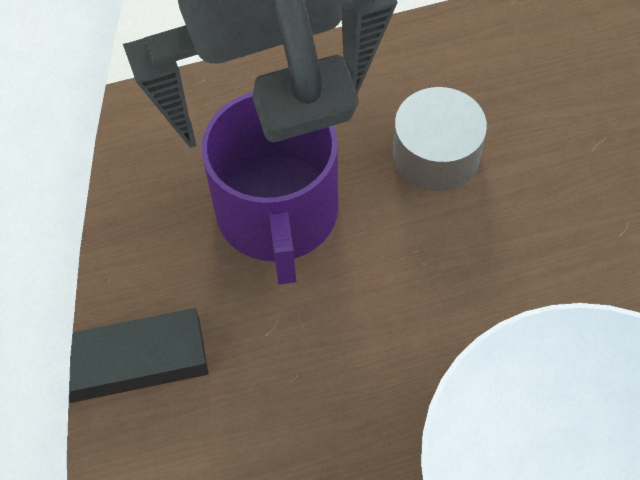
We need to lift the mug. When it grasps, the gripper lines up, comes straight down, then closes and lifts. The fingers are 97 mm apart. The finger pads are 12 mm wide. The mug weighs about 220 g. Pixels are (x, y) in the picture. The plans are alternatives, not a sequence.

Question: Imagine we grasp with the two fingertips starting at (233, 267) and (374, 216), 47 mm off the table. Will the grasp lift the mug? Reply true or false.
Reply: true

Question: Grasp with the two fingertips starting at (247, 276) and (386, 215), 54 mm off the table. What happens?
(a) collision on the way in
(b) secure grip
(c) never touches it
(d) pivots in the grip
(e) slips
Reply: b

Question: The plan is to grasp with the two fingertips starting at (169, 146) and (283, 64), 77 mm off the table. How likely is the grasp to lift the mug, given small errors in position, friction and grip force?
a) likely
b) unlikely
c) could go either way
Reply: b

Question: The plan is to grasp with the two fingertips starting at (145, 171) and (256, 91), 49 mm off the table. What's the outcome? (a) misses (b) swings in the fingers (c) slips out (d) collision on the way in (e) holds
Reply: a

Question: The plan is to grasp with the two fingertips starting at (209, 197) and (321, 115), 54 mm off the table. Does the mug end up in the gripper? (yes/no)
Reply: yes

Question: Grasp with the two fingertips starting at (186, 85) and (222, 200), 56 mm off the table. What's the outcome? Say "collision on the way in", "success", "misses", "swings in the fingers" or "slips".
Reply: collision on the way in

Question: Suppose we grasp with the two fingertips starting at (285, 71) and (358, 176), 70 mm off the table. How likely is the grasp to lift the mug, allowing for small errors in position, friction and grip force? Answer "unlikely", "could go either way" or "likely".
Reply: unlikely

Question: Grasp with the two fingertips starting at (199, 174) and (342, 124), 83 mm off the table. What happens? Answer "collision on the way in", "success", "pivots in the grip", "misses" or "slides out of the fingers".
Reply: misses

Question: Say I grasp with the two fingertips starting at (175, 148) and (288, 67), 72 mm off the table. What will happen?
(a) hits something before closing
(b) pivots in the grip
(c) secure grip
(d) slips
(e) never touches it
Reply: d

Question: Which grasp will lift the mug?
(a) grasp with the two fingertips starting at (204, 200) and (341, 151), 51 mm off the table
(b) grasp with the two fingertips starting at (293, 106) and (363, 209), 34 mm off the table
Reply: (a)
